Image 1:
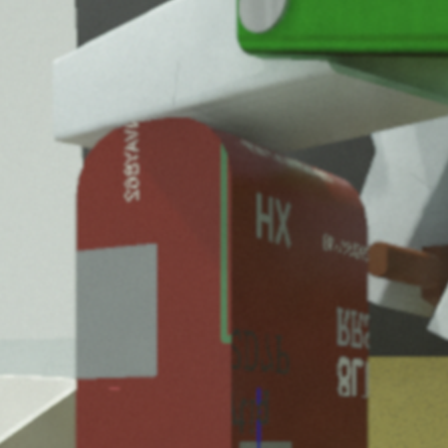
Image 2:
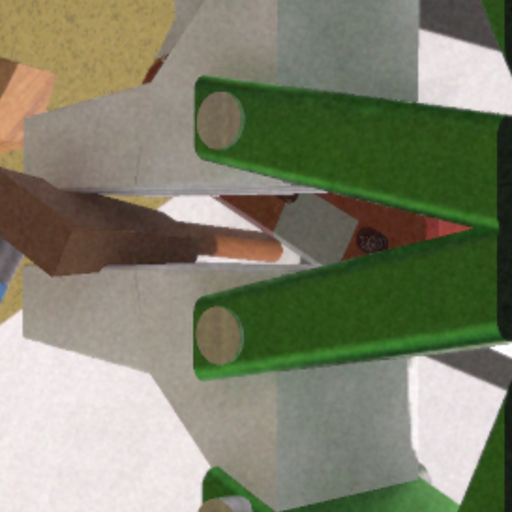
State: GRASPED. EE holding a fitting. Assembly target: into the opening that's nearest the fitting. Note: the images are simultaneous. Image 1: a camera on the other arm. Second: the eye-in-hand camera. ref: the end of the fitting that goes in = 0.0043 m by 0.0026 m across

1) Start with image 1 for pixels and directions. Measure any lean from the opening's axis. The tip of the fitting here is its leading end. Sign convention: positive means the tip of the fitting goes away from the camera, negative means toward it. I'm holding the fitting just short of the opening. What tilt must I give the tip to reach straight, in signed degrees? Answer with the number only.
-3

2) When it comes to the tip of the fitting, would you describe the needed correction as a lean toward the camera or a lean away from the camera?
Toward

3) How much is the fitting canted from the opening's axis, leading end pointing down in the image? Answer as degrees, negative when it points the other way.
1

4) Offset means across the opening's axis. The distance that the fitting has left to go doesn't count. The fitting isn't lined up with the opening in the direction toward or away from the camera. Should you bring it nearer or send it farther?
Nearer

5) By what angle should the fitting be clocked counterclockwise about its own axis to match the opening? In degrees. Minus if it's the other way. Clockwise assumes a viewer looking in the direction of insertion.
-1

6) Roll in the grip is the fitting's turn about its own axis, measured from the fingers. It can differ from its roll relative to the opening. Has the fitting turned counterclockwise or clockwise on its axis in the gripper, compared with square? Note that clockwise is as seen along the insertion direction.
Clockwise

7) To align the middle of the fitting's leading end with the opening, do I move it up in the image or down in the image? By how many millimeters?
Down, 2 mm

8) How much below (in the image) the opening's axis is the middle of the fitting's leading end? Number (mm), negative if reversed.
-2
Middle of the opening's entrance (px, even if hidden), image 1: [294, 251]
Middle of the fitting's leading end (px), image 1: [377, 259]
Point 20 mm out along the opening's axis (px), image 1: [370, 272]
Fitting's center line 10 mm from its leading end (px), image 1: [413, 267]
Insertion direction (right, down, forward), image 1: [-0.56, 0.00, -0.83]
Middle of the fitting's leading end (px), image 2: [268, 247]
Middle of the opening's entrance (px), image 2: [372, 242]
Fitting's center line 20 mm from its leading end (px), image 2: [146, 233]
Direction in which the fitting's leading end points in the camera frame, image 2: [0.71, 0.08, 0.70]
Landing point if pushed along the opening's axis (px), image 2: [382, 250]
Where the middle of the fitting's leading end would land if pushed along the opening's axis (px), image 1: [293, 234]

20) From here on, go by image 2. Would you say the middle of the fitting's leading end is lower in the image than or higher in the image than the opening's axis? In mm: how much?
Lower, 1 mm

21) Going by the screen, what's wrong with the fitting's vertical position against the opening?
It's low

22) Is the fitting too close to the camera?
Yes.

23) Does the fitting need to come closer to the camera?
No.
